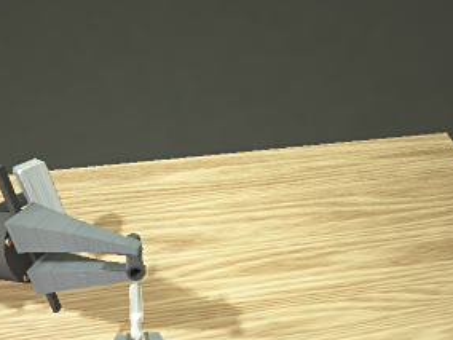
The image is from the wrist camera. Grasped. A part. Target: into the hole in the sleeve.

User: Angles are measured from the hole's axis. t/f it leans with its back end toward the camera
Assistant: true

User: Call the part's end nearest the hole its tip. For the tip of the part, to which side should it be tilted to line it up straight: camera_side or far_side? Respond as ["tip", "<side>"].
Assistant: ["tip", "camera_side"]

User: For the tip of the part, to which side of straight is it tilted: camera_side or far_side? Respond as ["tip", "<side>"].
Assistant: ["tip", "far_side"]

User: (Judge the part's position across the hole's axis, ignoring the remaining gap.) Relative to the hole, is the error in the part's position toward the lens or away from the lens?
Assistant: Toward the lens

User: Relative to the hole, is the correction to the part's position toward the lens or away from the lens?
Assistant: Away from the lens

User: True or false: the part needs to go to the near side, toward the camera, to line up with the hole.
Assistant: False
